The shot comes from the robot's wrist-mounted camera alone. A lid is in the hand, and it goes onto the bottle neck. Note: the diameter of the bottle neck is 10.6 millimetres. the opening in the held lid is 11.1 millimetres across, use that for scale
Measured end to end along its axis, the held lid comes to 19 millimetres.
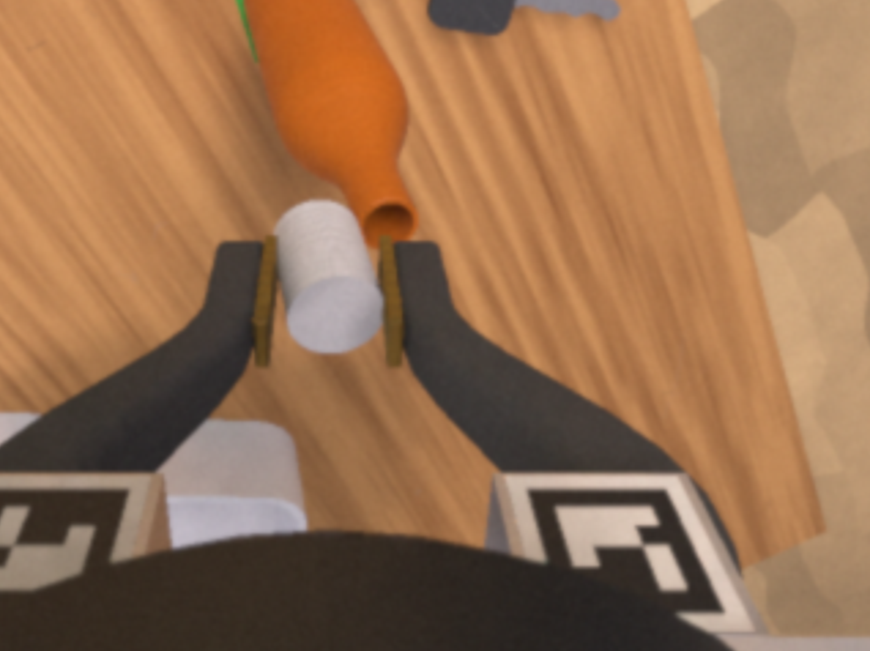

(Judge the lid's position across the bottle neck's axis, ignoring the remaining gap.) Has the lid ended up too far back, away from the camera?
No

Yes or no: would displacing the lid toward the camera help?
No

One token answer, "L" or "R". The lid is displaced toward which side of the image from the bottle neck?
L

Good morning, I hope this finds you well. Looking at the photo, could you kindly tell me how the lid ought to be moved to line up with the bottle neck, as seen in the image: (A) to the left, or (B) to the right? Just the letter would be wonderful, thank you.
B

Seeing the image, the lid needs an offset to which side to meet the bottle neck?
The right
